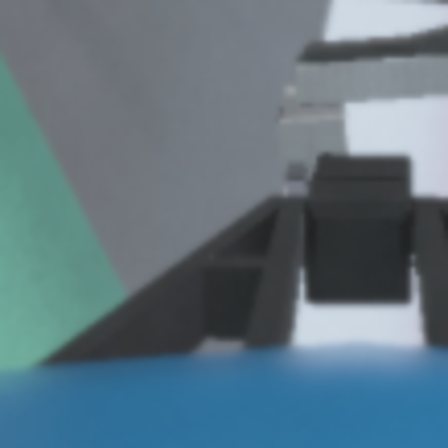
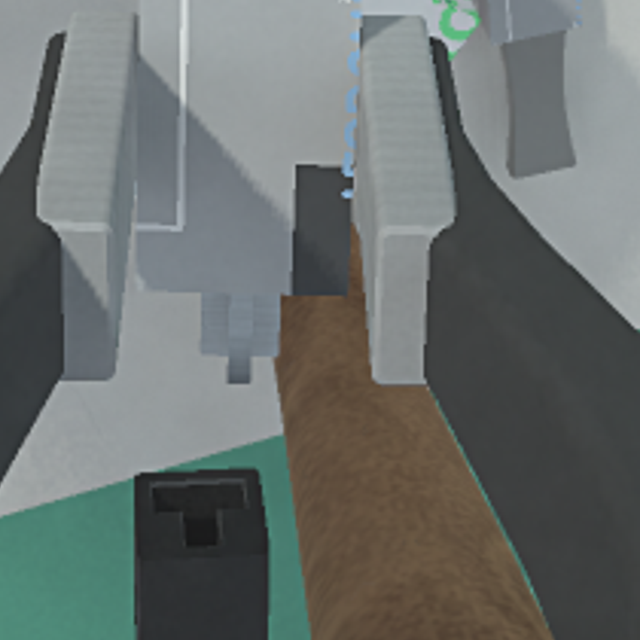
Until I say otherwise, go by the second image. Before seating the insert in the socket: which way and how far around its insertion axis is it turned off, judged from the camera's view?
clockwise 5°
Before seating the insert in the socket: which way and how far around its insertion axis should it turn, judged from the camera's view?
counterclockwise 5°
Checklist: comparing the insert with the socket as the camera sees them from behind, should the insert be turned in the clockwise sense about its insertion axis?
No
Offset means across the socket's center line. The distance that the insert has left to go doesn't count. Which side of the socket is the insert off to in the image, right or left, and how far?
Right, 3.7 mm
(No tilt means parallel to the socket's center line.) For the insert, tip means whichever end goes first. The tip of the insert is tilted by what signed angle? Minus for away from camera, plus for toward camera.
+3°
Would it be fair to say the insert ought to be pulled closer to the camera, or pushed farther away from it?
pulled
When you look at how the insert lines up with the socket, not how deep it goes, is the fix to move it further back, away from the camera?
No
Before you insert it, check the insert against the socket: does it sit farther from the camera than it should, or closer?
Farther
